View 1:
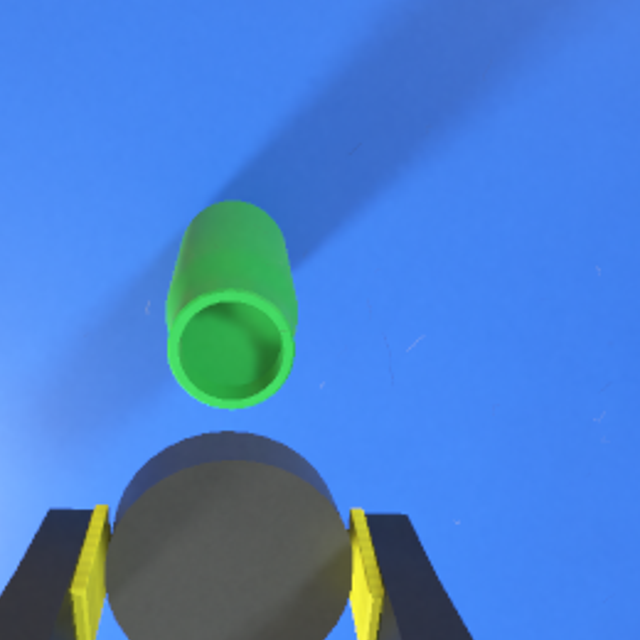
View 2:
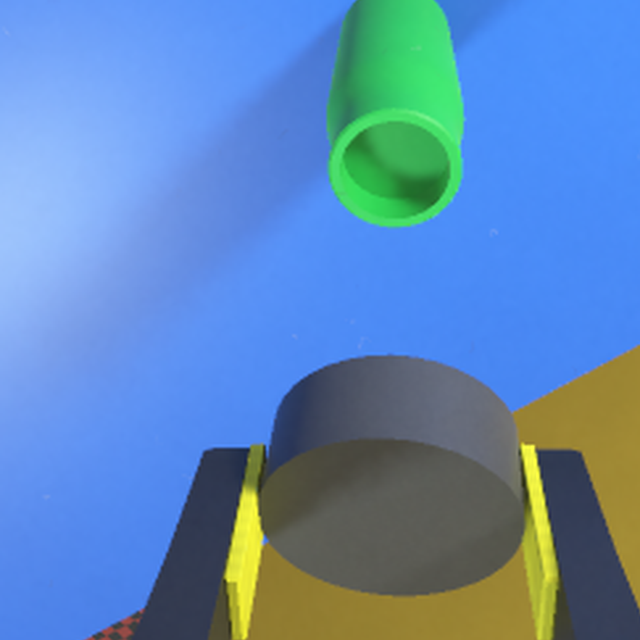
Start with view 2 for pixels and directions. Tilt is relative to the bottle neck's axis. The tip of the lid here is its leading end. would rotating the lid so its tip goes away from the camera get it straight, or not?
yes

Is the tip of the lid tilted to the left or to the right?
The tip is tilted to the right.

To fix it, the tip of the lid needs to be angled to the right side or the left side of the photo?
It needs to be angled to the left side.
